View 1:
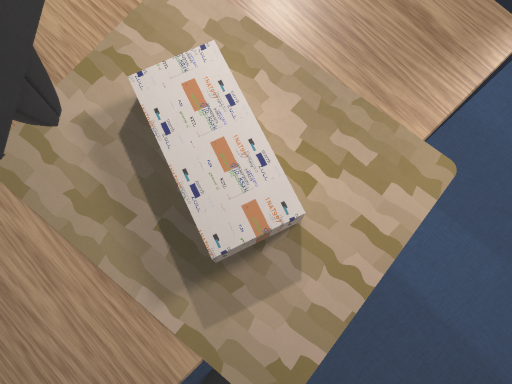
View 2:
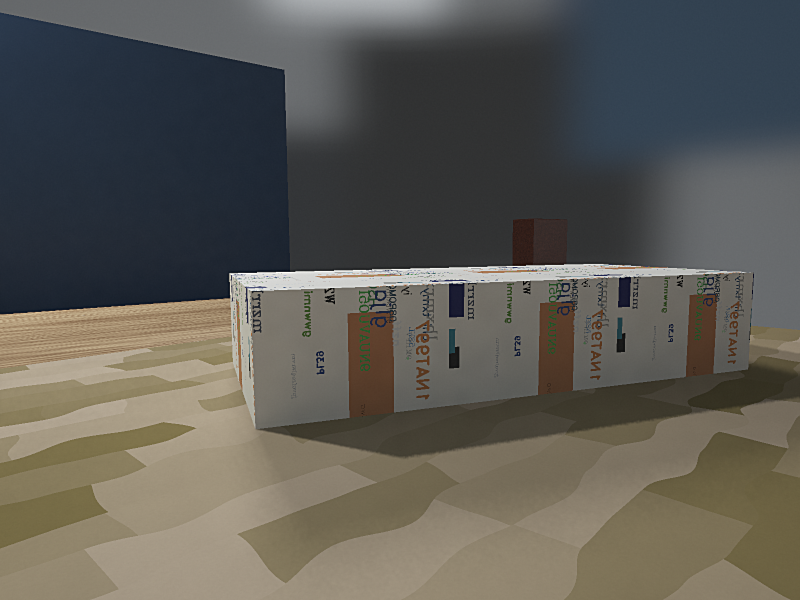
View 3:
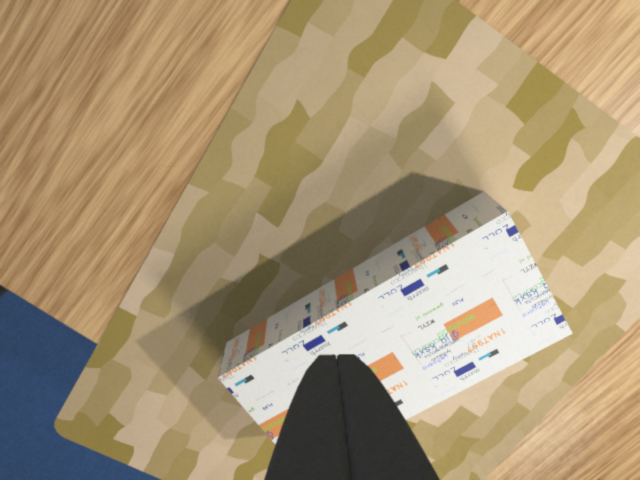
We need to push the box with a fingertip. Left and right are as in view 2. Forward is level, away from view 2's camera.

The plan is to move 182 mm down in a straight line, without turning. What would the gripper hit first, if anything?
Nothing
